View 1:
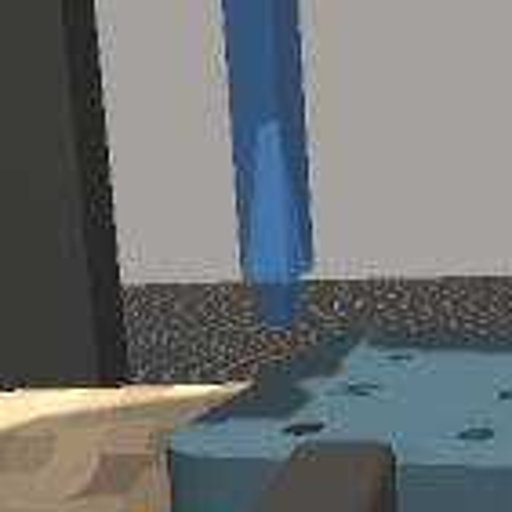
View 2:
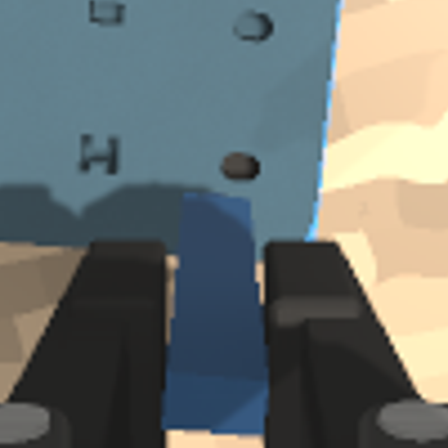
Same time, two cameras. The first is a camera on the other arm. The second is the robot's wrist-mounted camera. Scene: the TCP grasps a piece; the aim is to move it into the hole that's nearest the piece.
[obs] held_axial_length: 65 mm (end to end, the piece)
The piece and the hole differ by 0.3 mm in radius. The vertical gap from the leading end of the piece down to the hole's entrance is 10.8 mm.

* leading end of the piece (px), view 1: (281, 322)
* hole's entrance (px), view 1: (303, 428)
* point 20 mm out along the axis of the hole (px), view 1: (291, 239)
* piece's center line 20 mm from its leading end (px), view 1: (269, 129)
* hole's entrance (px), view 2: (240, 167)
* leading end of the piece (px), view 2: (214, 205)
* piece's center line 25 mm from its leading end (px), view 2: (214, 261)
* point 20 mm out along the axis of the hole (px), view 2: (243, 204)
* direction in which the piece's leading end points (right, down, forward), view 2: [-0.03, -0.33, 0.94]
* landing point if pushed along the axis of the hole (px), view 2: (214, 185)
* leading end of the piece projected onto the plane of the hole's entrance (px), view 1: (287, 420)
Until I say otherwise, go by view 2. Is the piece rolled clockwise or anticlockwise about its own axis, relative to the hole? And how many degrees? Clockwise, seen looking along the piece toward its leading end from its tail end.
Hard to tell from this view: somewhere between 9° clockwise and 22° anticlockwise. A closer look or another angle would help.
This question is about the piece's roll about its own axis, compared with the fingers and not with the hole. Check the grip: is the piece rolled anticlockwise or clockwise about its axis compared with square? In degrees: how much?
Hard to tell from this view: probably between 15° clockwise and 15° anticlockwise. A closer look or another angle would help.
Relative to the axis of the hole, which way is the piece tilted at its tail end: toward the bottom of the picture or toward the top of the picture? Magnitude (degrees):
0°
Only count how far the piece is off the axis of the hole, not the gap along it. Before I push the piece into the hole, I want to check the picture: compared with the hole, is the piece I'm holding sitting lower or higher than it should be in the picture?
lower
